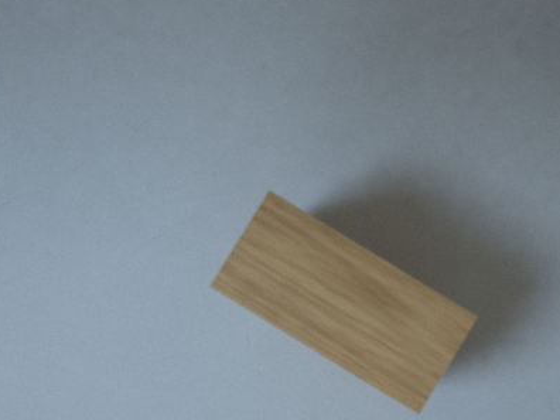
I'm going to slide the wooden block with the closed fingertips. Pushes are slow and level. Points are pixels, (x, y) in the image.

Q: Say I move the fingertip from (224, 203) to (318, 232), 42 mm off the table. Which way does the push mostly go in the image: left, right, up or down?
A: right

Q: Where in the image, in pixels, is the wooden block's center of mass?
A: (343, 304)

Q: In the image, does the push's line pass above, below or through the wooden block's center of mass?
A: Above it

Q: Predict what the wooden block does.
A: It slides, and turns clockwise by about 20° (seen from above).
